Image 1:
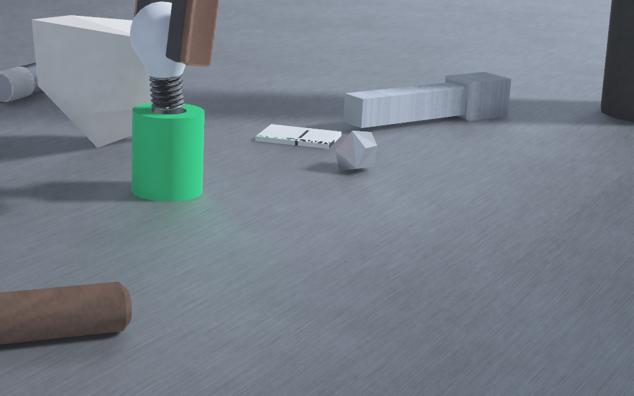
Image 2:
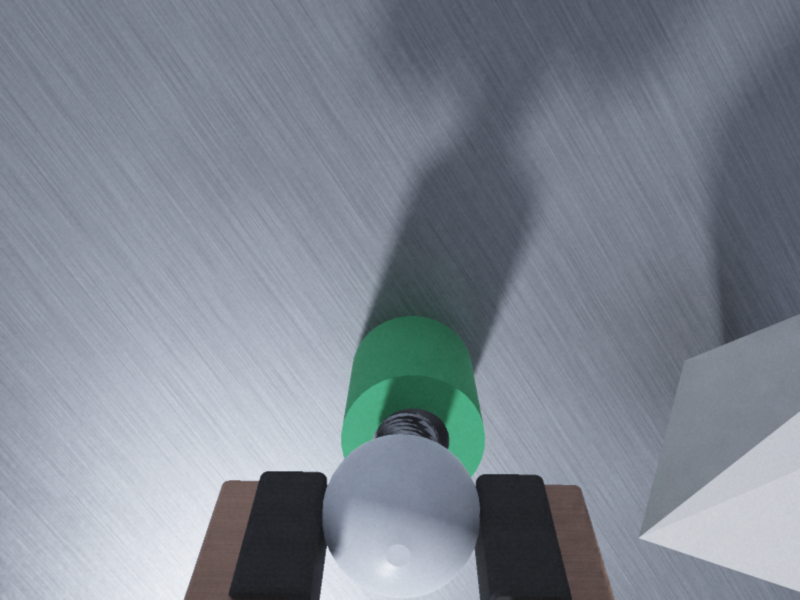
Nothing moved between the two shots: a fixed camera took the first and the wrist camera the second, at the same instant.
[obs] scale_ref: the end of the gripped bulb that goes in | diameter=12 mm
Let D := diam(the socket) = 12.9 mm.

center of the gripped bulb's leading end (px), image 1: [168, 106]
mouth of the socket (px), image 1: [168, 110]
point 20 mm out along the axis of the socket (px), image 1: [169, 54]
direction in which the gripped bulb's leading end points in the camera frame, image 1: [0.03, 0.93, 0.36]
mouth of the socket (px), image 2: [413, 441]
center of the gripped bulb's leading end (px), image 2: [406, 442]
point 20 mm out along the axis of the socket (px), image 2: [413, 505]
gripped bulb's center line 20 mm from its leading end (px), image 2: [402, 495]
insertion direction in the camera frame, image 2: [0.01, -0.32, 0.95]
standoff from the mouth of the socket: 0.2 cm
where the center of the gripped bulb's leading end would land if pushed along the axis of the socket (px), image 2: [406, 437]
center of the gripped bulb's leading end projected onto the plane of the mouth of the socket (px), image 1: [167, 111]
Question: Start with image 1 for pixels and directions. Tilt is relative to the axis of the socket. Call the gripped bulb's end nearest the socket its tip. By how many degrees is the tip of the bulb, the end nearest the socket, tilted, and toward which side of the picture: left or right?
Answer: 4.9° to the right
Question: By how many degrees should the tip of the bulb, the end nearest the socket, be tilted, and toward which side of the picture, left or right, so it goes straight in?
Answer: 4.9° to the left
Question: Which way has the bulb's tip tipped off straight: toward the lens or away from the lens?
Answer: Away from the lens, by 3.8°.
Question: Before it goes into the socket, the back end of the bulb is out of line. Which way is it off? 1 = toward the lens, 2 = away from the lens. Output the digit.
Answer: 1
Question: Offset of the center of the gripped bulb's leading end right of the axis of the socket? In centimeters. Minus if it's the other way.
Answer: 0.0
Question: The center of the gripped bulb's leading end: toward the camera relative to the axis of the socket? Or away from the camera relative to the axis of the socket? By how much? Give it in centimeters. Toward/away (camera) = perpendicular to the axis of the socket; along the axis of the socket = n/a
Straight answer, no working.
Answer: toward, 0.1 cm
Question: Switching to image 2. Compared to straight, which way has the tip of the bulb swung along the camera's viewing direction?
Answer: Away from the camera
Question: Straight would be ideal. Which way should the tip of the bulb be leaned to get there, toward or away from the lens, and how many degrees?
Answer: Toward the lens, 6.0°
